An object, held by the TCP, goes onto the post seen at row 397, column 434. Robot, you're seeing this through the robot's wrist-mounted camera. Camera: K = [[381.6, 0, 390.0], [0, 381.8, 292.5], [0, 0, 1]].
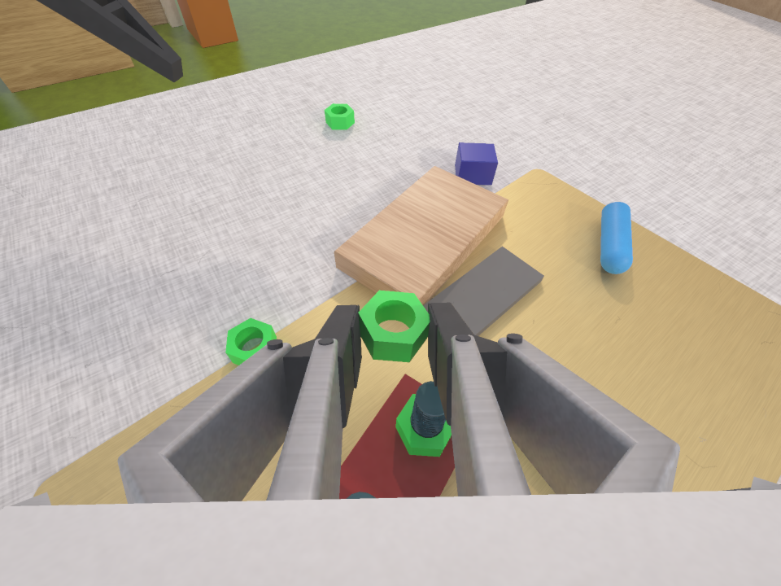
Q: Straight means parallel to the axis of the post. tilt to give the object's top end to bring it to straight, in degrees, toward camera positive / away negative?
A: +5°
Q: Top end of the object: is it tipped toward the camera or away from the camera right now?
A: away
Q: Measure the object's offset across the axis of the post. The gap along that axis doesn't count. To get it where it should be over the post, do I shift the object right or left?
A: right
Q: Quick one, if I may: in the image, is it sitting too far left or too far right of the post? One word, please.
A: left
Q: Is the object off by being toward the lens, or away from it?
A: Away from the lens, 19.0 mm.
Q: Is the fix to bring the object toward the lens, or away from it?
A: Toward the lens, 19.0 mm.
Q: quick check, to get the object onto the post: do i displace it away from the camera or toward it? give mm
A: toward the camera, 19.0 mm
